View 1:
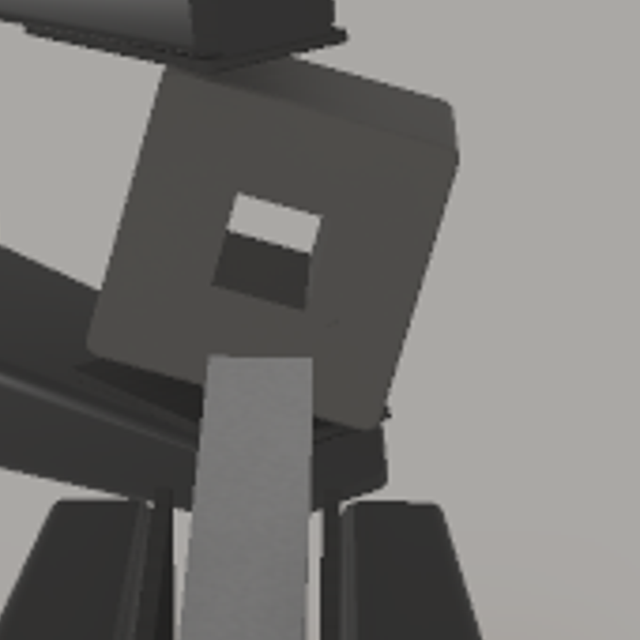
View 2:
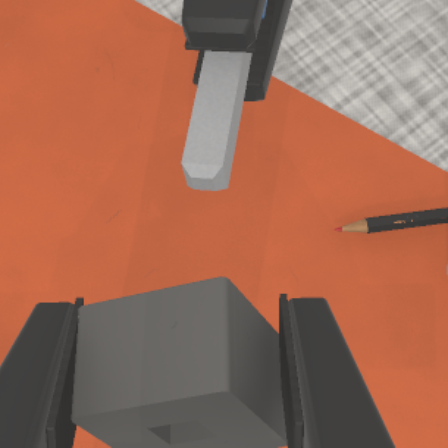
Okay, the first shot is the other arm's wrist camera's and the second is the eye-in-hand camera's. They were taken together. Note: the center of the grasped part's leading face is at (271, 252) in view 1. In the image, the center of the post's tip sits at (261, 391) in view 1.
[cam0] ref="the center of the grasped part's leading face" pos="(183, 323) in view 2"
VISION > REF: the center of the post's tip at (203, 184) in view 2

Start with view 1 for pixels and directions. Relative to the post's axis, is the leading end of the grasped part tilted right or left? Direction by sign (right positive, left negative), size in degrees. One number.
-1.2

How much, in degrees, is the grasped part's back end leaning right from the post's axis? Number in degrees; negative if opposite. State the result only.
1.2

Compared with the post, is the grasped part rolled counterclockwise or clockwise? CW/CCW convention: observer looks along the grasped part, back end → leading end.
counterclockwise

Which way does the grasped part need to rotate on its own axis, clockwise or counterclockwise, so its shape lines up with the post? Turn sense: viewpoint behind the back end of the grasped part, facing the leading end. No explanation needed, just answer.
clockwise

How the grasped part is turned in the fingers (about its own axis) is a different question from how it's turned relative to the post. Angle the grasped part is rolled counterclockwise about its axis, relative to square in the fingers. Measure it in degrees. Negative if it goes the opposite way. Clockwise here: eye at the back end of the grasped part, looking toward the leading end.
22.5

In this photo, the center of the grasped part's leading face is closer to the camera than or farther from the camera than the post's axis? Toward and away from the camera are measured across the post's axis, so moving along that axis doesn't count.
farther

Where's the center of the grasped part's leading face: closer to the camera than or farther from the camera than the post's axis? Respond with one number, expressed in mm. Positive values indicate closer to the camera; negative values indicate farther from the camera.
-1.3

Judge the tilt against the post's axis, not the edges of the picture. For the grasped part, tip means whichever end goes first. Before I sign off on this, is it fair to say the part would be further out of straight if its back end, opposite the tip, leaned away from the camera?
Yes

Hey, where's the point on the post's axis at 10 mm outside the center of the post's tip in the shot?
(265, 330)

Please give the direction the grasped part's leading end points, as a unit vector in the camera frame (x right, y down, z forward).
[-0.01, 0.18, -0.98]

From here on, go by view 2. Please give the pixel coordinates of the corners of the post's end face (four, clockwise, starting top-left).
(190, 177), (212, 178), (215, 190), (193, 189)

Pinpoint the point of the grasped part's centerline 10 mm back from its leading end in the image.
(183, 381)

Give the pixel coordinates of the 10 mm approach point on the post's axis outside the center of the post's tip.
(193, 232)

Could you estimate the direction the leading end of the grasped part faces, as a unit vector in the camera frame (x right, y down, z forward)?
[-0.03, -0.80, 0.60]

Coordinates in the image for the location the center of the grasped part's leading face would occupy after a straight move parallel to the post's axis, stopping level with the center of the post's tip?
(210, 184)

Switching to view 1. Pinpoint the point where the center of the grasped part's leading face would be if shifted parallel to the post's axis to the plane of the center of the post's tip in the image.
(261, 406)
